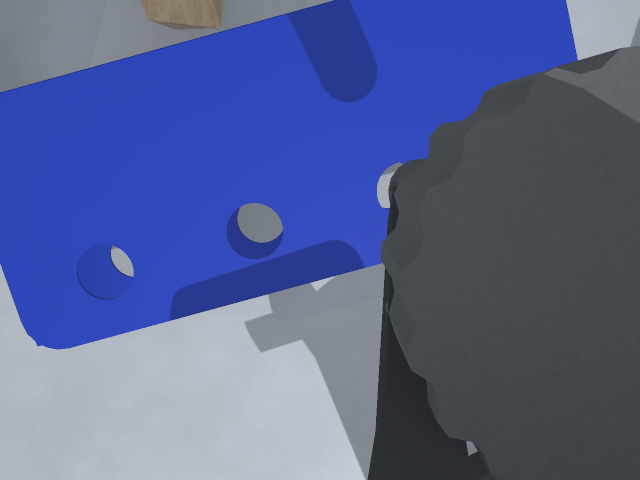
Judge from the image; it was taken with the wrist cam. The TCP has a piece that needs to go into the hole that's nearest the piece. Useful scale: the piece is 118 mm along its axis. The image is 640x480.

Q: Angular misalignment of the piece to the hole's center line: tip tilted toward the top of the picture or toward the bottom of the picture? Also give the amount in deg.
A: up, 1°

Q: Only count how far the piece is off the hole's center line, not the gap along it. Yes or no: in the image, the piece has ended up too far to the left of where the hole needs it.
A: Yes

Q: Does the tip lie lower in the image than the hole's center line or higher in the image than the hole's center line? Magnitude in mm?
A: higher, 2.3 mm

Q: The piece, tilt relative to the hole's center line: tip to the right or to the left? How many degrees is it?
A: right, 1°

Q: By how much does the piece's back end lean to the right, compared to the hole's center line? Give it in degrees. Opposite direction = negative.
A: -1

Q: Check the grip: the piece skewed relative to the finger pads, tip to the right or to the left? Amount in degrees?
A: left, 1°
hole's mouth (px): (405, 190)
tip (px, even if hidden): (420, 192)
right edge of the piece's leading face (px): (451, 192)
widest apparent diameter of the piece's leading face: 62 px
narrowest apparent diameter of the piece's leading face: 60 px
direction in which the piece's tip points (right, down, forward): [-0.02, -0.17, 0.99]
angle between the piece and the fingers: 47°
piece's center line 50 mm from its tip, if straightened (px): (467, 208)
